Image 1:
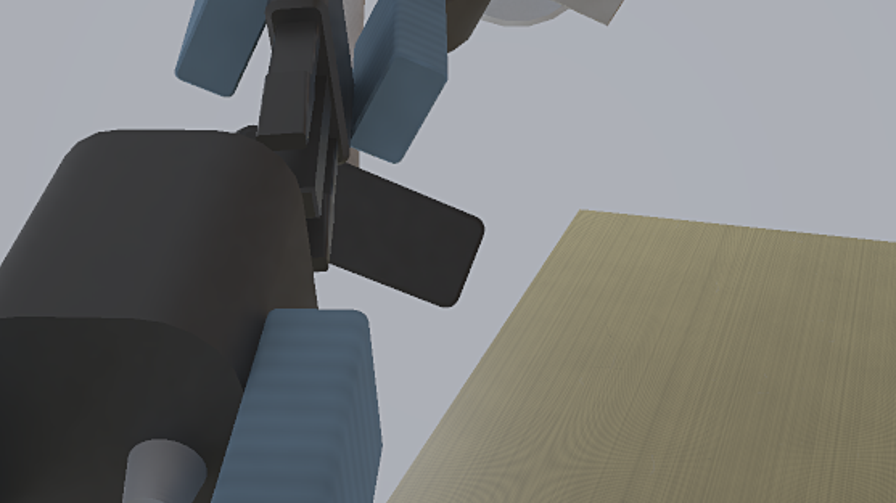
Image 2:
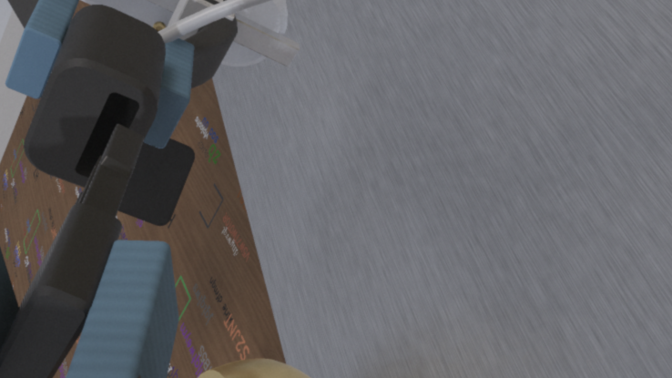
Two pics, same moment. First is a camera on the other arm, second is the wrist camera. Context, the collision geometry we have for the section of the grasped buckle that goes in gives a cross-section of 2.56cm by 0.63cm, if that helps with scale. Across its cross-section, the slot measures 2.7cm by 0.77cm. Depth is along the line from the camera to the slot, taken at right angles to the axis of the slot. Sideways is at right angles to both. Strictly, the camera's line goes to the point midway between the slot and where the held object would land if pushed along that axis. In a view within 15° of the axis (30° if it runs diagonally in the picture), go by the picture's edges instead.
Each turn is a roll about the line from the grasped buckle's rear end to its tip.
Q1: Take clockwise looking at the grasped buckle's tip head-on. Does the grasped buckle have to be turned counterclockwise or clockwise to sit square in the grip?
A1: Clockwise
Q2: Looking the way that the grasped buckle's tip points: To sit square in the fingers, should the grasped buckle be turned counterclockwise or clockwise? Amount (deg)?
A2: Counterclockwise, 31°
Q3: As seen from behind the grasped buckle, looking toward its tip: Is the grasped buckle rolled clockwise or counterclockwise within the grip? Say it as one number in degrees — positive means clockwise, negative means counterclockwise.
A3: 31
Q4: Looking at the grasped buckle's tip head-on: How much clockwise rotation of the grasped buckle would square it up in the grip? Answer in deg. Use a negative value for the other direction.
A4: 31
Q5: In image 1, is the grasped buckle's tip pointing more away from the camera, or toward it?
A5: Toward
